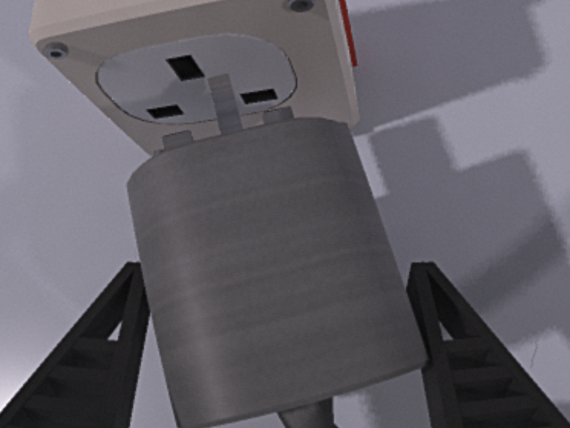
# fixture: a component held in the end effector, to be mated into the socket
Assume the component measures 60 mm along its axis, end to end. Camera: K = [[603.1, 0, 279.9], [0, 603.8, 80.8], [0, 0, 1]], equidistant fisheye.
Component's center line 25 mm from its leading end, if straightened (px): (228, 223)
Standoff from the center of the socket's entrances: 6 mm
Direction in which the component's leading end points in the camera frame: [-0.26, -0.83, 0.49]
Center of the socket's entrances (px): (197, 85)

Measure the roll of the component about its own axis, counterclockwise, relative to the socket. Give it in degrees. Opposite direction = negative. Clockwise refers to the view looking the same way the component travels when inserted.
-11.6

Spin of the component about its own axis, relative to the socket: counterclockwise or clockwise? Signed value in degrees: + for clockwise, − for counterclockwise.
11.6

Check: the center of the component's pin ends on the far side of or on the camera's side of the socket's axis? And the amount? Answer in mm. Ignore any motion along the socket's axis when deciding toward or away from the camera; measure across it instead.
3 mm to the camera's side

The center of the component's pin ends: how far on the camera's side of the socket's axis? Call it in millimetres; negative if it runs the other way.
3

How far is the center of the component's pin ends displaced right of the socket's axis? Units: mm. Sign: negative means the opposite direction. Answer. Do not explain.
5
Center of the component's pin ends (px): (222, 103)
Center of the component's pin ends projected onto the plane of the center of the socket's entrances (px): (221, 78)

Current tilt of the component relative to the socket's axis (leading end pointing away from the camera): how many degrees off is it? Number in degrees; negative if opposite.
2.5
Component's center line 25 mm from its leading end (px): (252, 218)

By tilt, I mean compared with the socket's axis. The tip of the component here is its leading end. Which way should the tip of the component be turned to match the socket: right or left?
Right

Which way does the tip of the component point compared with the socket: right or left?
Left
